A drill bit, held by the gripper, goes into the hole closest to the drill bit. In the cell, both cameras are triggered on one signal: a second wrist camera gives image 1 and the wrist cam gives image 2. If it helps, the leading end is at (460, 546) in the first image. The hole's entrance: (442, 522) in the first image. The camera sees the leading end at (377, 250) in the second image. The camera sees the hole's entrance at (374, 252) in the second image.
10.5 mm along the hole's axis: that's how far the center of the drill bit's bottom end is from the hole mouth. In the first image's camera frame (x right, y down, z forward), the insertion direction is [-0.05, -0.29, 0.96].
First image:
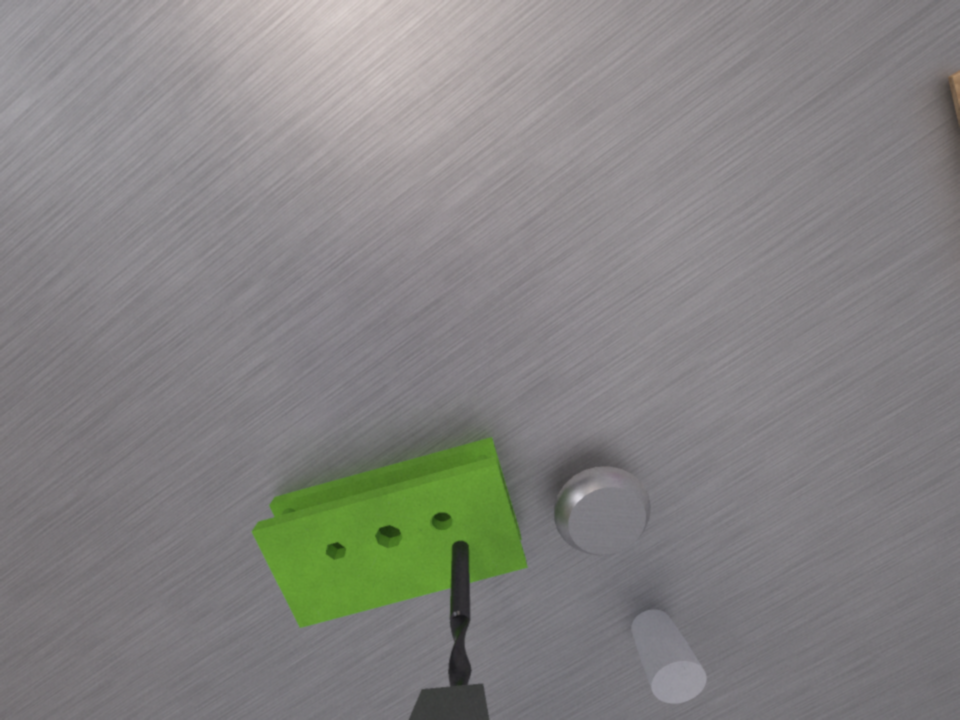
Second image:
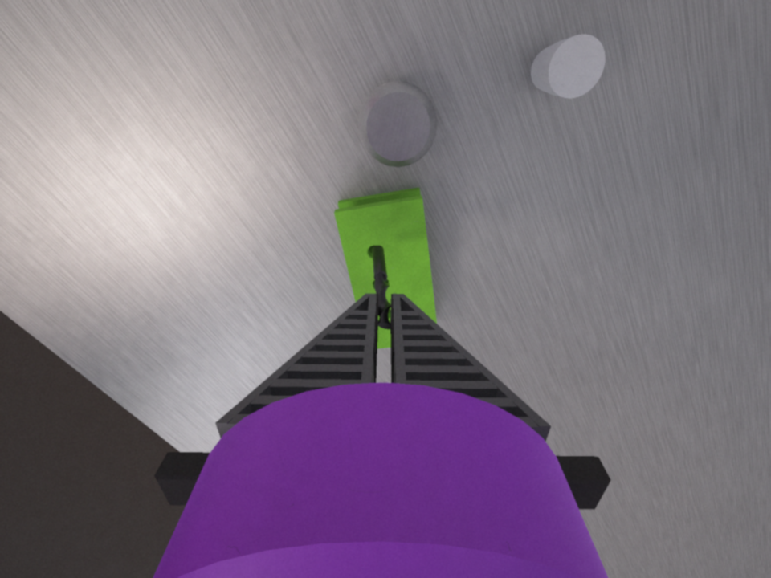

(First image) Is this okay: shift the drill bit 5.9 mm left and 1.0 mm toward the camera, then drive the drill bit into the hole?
No. Tilt the drill bit's rear end 4° toward the camera, pivoting on its leading end. Then make that move, and guide it straight in.
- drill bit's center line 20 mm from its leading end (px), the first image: (460, 600)
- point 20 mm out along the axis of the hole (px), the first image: (440, 565)
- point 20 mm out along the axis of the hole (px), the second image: (373, 270)
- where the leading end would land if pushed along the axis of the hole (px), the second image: (378, 241)
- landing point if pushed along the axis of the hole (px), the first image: (460, 524)
